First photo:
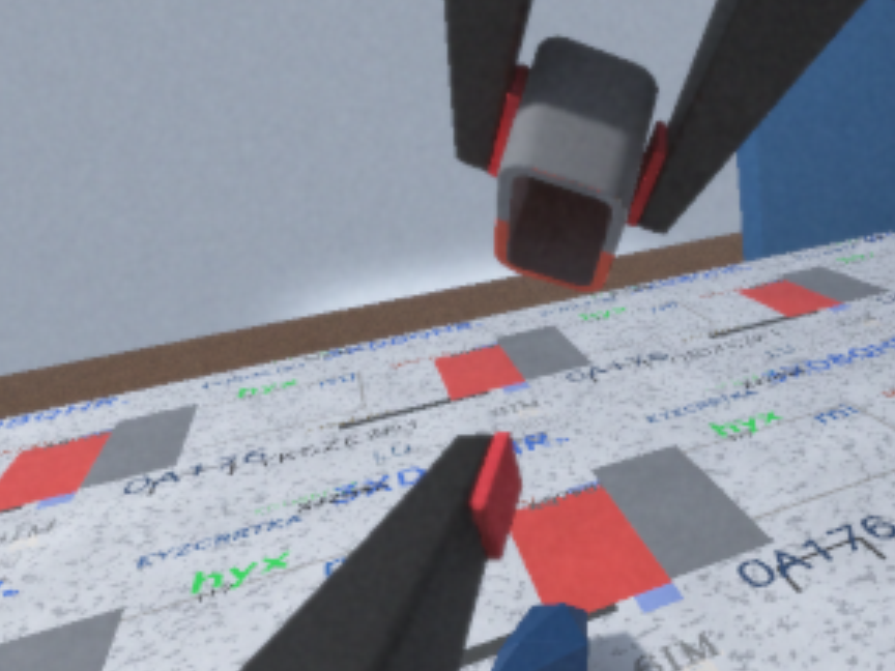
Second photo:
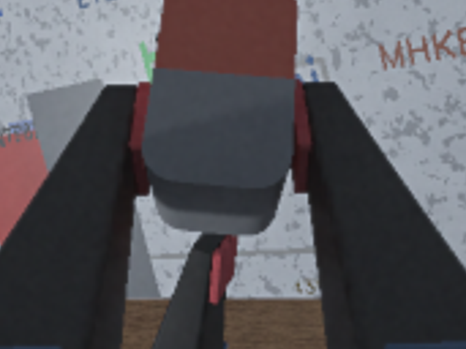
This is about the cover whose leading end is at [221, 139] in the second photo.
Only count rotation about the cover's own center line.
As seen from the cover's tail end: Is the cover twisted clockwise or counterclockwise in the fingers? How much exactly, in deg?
6 degrees clockwise

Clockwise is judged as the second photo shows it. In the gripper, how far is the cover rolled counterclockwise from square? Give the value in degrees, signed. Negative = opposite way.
-6
